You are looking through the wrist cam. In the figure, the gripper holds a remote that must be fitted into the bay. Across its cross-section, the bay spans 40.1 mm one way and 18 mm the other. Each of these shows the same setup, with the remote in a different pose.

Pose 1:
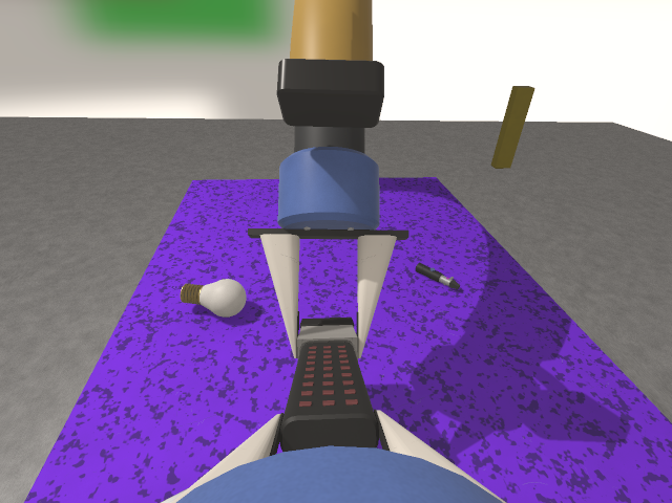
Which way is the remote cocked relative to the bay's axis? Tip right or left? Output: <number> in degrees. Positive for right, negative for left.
0.0

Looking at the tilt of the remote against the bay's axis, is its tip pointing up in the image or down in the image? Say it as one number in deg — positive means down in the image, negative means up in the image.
0.0

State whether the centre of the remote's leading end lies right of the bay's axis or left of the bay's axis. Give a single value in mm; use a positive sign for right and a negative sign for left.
-0.3

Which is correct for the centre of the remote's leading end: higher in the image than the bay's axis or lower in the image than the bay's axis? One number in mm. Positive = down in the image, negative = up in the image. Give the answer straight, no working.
0.0

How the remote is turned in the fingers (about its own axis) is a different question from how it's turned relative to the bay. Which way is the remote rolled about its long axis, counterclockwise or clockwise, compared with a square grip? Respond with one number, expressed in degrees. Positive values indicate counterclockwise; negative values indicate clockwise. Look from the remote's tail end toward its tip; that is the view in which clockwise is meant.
0.0

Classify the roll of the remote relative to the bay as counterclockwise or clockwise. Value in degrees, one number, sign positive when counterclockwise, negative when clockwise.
0.0

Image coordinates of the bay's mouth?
[327, 353]

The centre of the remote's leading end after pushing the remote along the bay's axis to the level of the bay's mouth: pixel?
[327, 353]

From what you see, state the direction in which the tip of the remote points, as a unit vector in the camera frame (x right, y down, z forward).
[-0.03, 0.02, 1.00]

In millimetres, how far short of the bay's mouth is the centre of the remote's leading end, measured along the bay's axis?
Hard to tell from nearly end-on: about 0 to 17 mm. A look from the side would help.

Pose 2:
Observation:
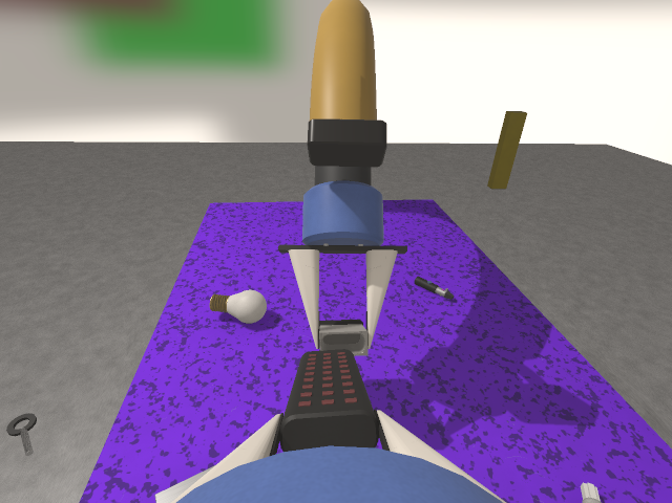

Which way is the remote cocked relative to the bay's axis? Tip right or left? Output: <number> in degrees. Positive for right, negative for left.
0.0

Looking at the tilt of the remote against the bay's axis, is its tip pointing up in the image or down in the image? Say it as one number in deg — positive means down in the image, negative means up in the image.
0.0

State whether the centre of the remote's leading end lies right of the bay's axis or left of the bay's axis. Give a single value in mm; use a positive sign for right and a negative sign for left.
-15.2

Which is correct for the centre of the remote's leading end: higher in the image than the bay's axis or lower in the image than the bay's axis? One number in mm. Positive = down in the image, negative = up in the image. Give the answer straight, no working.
0.2

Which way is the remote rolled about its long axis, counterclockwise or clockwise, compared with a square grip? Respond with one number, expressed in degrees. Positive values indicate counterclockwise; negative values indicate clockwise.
1.8

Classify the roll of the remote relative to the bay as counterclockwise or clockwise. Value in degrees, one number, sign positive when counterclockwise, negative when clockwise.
1.7

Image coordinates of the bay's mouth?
[343, 344]

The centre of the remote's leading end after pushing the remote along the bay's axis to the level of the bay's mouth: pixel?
[327, 344]

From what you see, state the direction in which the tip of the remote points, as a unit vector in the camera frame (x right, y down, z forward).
[-0.03, 0.07, 1.00]

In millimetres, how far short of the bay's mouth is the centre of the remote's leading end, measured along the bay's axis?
Hard to tell from nearly end-on: about 52 to 88 mm. A look from the side would help.

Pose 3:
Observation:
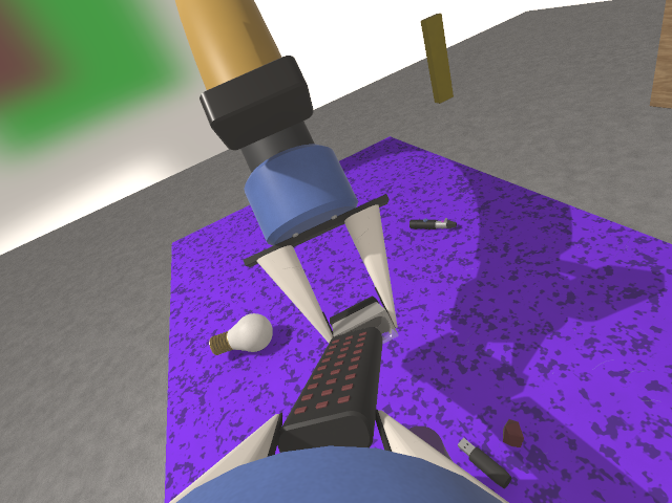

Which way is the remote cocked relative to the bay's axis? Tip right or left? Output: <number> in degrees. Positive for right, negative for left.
10.8

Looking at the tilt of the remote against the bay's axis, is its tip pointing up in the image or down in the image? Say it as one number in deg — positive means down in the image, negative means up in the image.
-4.6

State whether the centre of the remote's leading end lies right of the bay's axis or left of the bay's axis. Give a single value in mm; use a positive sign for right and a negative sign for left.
-8.6

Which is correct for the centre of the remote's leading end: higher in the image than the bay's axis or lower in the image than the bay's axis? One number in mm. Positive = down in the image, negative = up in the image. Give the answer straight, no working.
2.6

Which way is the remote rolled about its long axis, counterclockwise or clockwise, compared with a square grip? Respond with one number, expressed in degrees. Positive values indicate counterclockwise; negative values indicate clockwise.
16.8

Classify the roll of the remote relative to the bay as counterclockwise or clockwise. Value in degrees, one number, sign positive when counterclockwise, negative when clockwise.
-9.2

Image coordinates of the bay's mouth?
[366, 336]

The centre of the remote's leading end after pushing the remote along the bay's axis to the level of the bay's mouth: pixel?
[354, 339]

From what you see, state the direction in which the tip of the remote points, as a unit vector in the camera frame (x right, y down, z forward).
[0.16, -0.06, 0.99]

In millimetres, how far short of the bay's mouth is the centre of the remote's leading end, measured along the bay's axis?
Hard to tell from nearly end-on: about 0 to 25 mm. A look from the side would help.

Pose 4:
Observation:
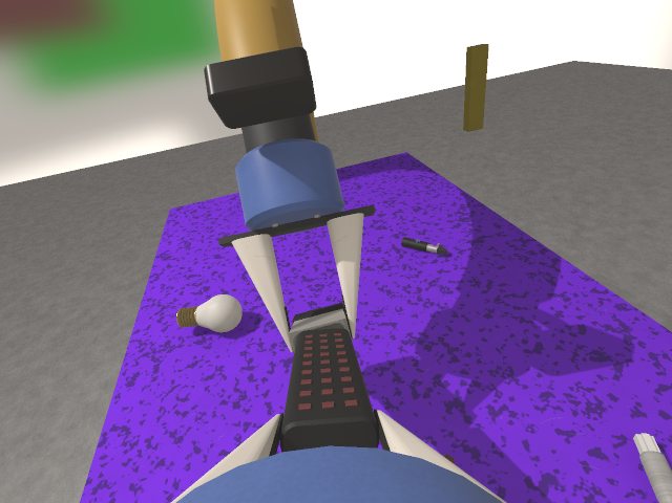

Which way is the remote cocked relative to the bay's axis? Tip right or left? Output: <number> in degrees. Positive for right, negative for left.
-1.4

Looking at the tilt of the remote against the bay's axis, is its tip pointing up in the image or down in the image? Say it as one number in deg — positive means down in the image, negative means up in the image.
-5.3

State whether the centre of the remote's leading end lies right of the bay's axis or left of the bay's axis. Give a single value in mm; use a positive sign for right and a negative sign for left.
1.9

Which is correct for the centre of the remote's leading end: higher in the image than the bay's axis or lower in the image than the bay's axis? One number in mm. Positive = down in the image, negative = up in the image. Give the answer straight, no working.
-1.2

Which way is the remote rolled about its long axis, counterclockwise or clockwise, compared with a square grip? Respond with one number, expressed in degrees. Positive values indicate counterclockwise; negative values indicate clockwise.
1.6

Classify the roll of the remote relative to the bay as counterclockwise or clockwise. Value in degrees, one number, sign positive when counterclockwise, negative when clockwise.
-11.4

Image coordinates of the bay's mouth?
[321, 340]

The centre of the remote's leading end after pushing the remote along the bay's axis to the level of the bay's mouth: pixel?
[323, 338]

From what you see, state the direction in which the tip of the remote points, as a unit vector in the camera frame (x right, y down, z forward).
[-0.05, -0.08, 1.00]

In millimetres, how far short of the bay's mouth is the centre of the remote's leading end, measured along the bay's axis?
Hard to tell from nearly end-on: about 0 to 22 mm. A look from the side would help.
